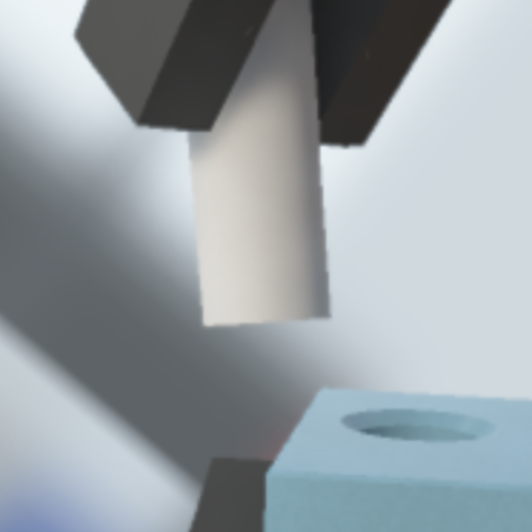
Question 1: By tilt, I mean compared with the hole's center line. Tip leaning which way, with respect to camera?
Toward the camera.
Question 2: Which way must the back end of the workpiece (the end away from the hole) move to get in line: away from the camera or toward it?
Toward it
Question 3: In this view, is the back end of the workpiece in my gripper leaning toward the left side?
Yes
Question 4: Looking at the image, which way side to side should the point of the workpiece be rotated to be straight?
Left
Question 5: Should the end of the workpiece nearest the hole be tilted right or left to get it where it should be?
left
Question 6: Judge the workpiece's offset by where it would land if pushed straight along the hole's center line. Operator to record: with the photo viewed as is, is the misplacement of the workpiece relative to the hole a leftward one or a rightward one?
Leftward
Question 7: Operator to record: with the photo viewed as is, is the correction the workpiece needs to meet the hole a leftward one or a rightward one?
Rightward
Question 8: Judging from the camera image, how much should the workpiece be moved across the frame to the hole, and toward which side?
17 mm toward the right
